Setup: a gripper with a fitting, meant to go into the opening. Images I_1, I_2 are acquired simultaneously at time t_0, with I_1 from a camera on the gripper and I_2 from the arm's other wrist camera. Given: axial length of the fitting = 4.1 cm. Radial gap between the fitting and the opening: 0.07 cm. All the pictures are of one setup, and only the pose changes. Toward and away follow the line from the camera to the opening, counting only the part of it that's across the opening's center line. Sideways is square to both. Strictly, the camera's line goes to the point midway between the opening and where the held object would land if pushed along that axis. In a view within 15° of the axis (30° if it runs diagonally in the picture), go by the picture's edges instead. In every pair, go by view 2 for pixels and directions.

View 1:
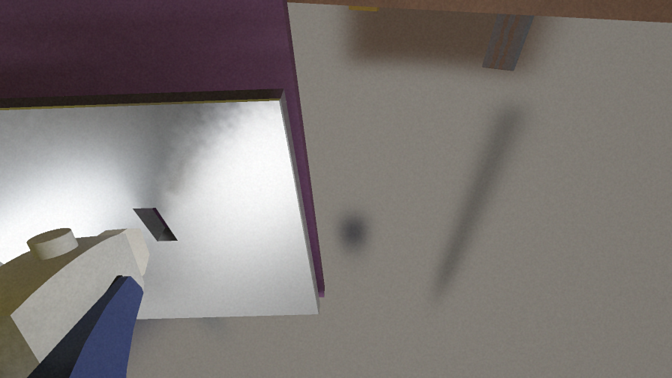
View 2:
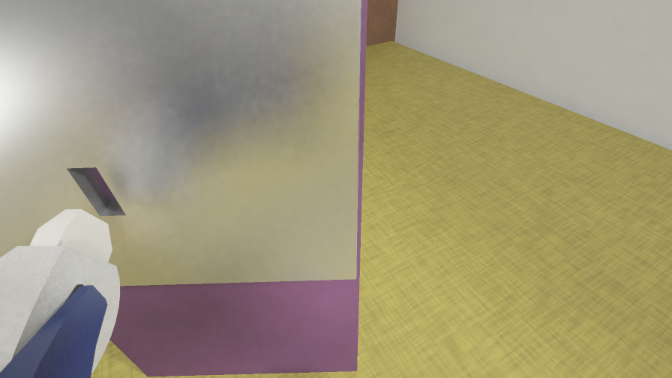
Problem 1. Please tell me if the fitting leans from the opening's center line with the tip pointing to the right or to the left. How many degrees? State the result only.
15° left
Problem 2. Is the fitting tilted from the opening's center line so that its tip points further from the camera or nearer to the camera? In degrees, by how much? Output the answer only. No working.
16° nearer
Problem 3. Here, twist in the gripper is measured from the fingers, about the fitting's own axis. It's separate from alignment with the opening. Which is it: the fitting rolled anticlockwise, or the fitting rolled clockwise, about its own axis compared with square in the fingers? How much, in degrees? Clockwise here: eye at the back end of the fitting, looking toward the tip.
2° anticlockwise
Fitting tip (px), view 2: (88, 217)
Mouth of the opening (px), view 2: (98, 193)
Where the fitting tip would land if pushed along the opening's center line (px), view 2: (104, 196)
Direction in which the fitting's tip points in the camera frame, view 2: [0.01, -0.88, 0.48]

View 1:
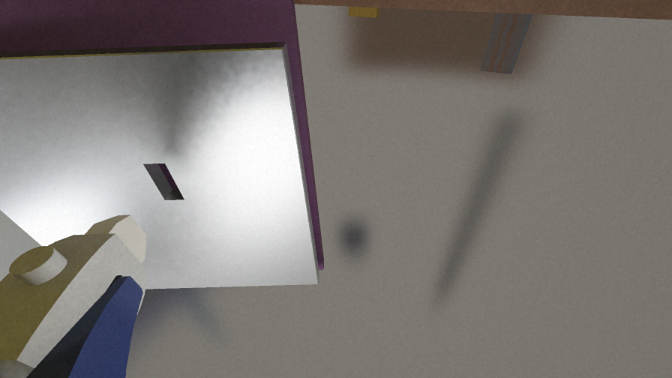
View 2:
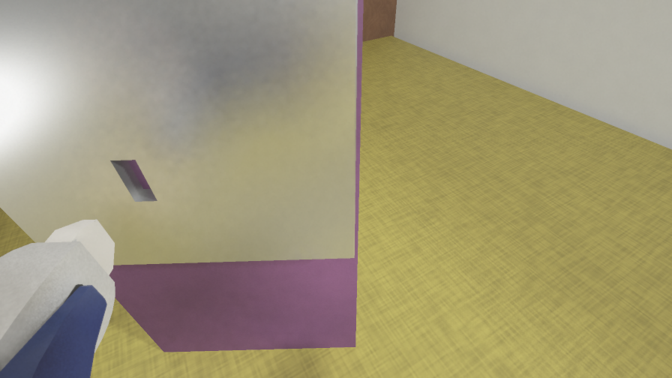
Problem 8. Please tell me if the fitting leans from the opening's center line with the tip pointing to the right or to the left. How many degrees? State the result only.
0°
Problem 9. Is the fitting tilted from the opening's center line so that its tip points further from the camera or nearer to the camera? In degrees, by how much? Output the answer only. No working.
0°
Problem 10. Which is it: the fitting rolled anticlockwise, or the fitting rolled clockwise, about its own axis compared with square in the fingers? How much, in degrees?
0°
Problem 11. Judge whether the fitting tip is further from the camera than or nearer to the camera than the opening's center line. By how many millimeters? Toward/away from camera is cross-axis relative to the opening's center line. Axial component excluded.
0.0 mm
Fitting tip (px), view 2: (99, 231)
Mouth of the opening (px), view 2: (135, 181)
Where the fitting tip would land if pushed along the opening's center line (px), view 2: (135, 181)
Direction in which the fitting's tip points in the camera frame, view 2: [-0.01, -0.65, 0.76]
